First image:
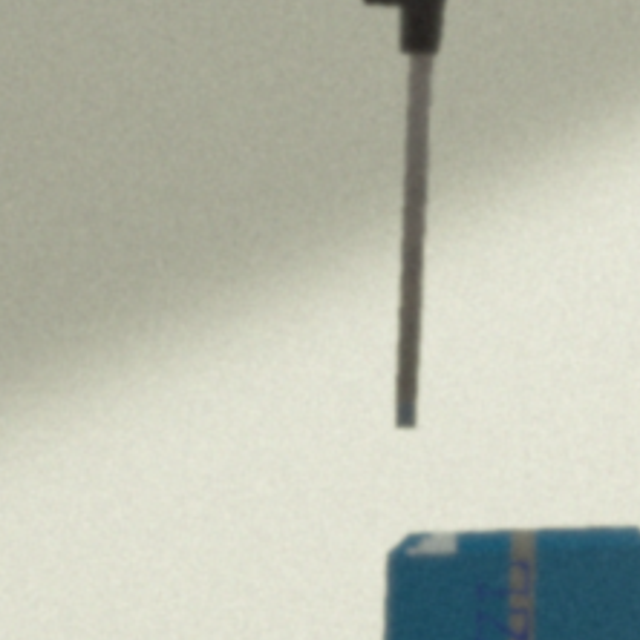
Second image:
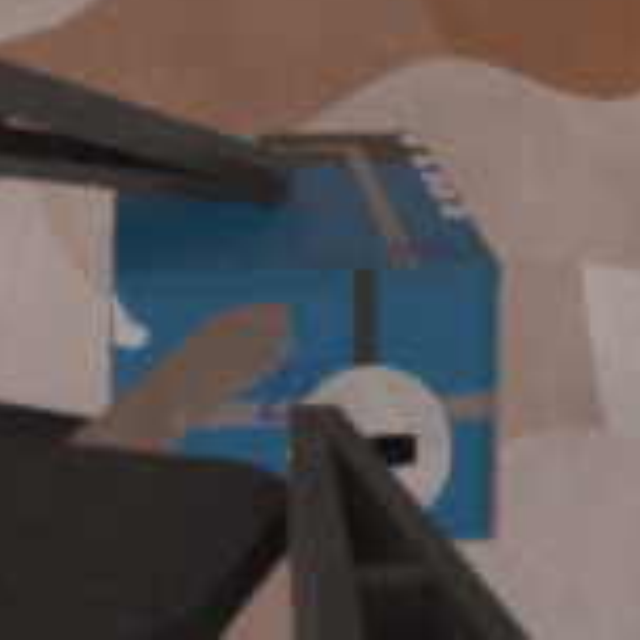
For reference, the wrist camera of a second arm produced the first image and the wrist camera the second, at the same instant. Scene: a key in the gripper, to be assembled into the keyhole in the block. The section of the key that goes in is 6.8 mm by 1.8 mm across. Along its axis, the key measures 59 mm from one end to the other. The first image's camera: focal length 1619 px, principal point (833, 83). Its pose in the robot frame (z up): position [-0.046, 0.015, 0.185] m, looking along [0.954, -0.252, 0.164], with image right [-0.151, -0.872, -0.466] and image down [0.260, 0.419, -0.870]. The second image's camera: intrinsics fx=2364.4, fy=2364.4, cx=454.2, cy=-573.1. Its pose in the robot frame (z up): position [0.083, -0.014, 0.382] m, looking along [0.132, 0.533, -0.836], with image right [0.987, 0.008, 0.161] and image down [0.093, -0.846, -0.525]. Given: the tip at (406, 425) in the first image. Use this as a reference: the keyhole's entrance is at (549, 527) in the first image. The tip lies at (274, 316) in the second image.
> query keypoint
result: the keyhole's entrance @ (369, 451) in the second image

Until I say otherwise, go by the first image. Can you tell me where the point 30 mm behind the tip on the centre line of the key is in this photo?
(421, 78)

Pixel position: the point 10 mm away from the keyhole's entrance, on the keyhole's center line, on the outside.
(551, 415)

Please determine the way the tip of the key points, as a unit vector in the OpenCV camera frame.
[-0.07, 0.99, 0.10]

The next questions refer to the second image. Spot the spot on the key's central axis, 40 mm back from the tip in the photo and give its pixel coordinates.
(60, 514)

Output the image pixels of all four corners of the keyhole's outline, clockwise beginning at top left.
(322, 436), (417, 433), (416, 465), (321, 469)

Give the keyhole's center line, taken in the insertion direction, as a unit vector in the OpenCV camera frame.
[-0.14, 0.10, 0.99]

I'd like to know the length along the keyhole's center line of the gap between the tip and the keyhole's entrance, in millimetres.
9 mm

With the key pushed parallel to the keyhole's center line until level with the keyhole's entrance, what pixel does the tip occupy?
(266, 285)

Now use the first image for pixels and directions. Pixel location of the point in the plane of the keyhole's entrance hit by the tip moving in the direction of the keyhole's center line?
(402, 532)

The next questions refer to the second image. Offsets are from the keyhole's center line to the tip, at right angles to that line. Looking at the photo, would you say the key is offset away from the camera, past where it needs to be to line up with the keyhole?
No

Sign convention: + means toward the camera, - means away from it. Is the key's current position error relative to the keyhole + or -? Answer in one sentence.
The error is +.

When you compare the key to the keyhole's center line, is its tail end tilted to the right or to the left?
left

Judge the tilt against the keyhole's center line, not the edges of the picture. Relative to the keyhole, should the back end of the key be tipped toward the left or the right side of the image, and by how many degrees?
Toward the right side, 21 degrees
